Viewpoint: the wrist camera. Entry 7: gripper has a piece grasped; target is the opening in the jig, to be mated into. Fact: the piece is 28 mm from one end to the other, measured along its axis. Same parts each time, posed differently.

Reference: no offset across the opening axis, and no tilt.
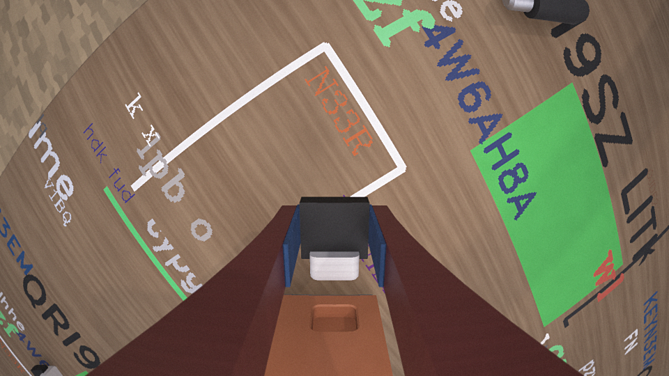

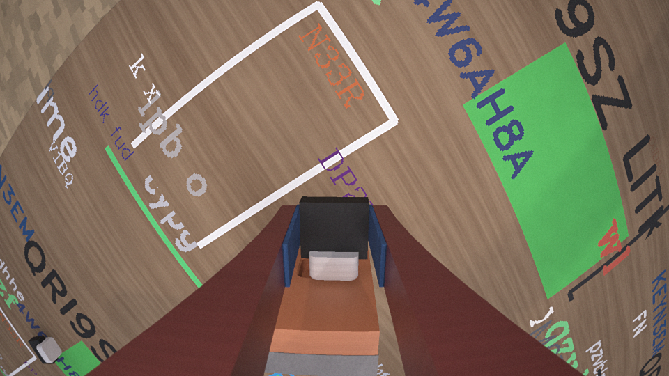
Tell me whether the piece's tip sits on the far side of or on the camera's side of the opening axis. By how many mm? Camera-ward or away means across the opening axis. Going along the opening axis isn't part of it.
camera's side, 5.7 mm

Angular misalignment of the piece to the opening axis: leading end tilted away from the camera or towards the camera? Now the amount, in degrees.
0°

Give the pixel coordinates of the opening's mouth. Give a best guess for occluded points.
(322, 266)

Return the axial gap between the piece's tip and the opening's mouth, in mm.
1.4 mm

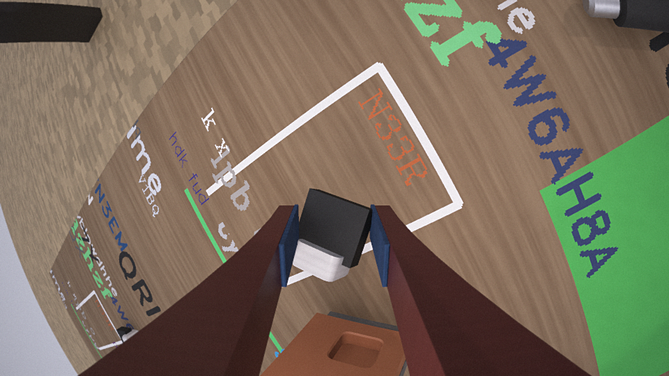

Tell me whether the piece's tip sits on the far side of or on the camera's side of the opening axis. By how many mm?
far side, 5.4 mm

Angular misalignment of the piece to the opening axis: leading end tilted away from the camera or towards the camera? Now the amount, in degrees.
towards, 10°

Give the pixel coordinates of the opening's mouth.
(356, 348)

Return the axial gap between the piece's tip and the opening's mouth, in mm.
35.3 mm

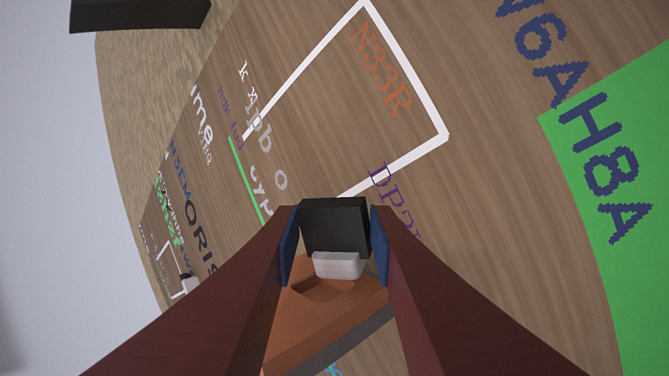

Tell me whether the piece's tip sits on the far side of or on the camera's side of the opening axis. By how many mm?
far side, 4.8 mm

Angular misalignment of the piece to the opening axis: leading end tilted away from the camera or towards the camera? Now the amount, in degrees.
away, 7°

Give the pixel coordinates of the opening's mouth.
(322, 285)

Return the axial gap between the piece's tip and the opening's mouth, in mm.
5.8 mm

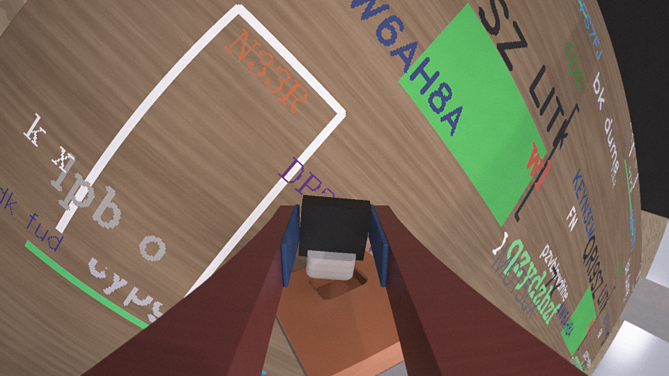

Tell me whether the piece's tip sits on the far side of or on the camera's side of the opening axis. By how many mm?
far side, 4.8 mm

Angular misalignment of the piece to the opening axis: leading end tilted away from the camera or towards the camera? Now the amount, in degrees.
away, 7°

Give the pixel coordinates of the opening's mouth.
(336, 279)

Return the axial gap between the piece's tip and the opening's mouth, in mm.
4.2 mm

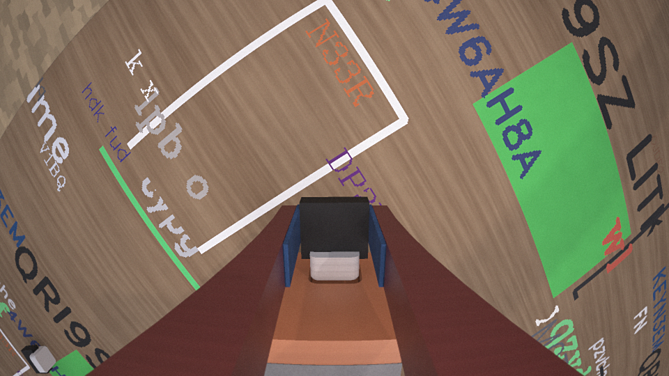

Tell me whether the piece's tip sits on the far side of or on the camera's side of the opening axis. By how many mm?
0.0 mm

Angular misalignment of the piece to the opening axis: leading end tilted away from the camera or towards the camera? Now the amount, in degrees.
0°

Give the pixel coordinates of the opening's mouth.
(335, 271)

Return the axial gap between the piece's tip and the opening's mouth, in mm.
0.6 mm

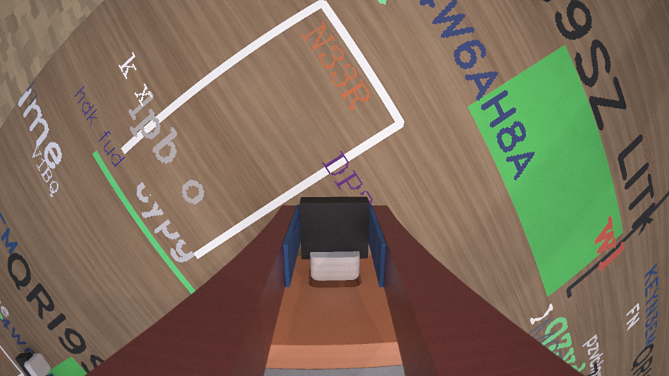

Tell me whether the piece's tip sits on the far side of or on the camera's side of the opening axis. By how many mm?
0.0 mm

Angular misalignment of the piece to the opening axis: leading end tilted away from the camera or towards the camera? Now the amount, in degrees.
0°

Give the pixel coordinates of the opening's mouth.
(334, 274)

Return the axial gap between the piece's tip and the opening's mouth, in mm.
2.2 mm
